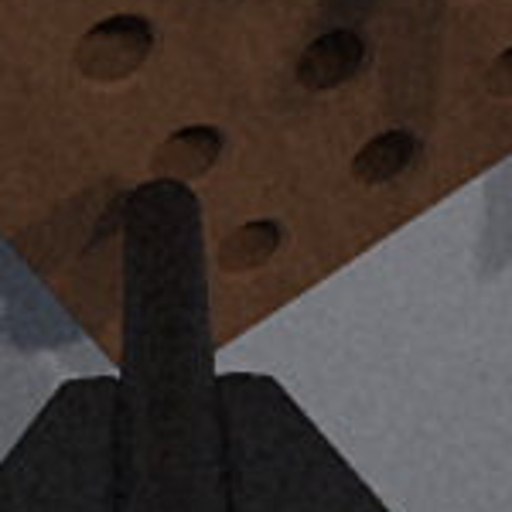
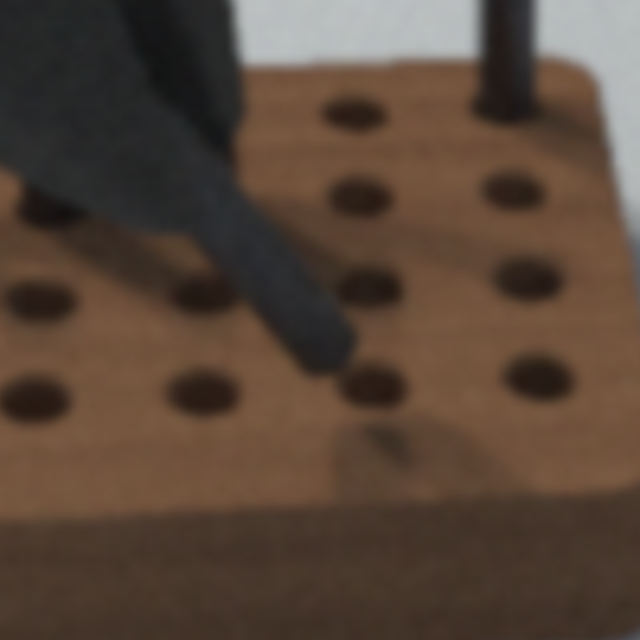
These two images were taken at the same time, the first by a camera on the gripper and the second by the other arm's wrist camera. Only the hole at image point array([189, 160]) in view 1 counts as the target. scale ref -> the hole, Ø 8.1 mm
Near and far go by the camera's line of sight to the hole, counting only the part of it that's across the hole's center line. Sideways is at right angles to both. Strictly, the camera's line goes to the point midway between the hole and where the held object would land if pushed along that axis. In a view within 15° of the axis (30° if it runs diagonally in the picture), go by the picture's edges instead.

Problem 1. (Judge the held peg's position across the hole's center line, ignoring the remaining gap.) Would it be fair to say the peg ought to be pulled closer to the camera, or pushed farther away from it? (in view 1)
pushed
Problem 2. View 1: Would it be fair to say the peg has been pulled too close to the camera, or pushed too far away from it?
pulled
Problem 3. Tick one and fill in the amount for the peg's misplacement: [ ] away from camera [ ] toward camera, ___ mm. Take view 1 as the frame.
Toward camera, 4.4 mm
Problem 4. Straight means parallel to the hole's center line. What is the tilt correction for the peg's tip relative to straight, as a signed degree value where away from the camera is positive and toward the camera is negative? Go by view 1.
-27°
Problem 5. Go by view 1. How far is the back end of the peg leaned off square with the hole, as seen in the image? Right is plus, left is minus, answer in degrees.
-11°
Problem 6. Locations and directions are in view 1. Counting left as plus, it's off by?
4.9 mm
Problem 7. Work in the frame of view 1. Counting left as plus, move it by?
-4.9 mm
